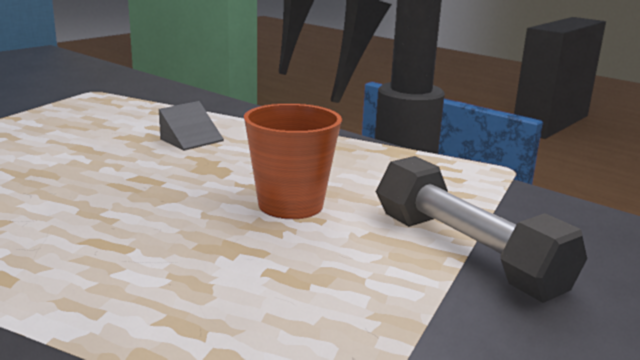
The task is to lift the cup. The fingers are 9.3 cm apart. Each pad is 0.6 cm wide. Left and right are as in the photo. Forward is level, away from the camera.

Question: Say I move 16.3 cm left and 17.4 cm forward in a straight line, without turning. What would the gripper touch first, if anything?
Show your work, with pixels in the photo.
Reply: Path of the gripper's tip: (306, 87) to (155, 40)
Height above the table: 10.6 cm to 10.6 cm
Nothing is in the way.
Answer: Nothing
